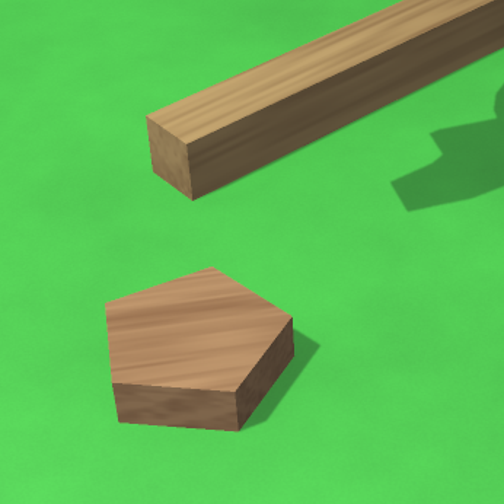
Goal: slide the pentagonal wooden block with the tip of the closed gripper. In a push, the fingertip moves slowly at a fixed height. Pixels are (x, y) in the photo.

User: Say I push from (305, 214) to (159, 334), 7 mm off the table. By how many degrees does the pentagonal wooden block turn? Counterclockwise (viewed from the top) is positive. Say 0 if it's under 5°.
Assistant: 44
